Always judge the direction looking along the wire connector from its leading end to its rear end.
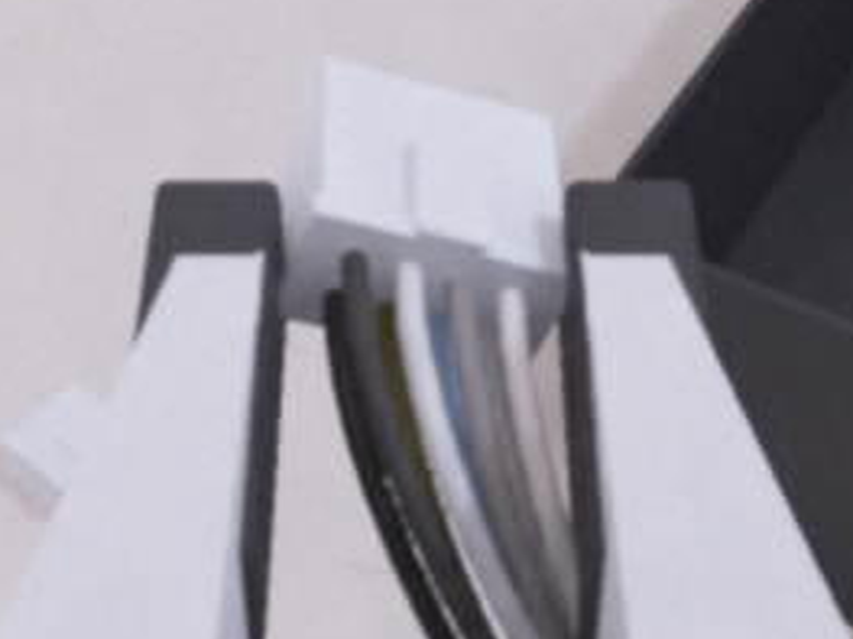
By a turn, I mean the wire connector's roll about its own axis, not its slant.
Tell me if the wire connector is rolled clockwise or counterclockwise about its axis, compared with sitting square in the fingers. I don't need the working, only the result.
counterclockwise
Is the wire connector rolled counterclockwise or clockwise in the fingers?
counterclockwise
